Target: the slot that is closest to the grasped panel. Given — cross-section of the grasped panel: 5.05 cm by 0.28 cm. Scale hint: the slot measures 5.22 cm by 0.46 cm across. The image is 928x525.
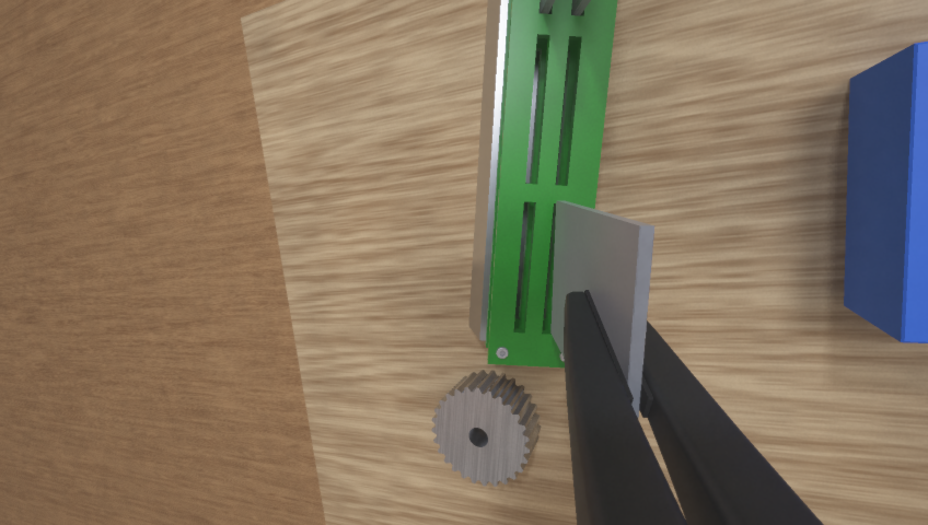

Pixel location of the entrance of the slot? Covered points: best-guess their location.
(553, 270)
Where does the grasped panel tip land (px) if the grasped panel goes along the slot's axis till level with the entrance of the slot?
(553, 264)
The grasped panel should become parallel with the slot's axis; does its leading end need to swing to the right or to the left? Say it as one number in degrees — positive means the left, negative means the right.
0
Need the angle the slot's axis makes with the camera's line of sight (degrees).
17°
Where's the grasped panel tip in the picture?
(557, 268)
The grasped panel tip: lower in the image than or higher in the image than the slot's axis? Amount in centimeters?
Higher, 0.24 cm
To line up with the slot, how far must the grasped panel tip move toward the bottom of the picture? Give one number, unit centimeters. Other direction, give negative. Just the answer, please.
+0.24
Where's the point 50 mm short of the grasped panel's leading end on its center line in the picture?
(595, 308)
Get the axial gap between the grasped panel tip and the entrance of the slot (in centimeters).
0.74 cm
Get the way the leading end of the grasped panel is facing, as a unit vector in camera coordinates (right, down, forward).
[0.00, -0.19, 0.98]
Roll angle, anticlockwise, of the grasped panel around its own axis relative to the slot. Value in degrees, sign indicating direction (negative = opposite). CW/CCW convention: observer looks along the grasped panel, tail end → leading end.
+3
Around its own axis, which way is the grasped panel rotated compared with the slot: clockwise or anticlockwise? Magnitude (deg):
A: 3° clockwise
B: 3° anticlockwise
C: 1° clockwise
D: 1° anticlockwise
B
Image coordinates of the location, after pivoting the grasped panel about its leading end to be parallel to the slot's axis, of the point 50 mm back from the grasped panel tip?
(595, 308)
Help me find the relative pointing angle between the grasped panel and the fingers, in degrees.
20°
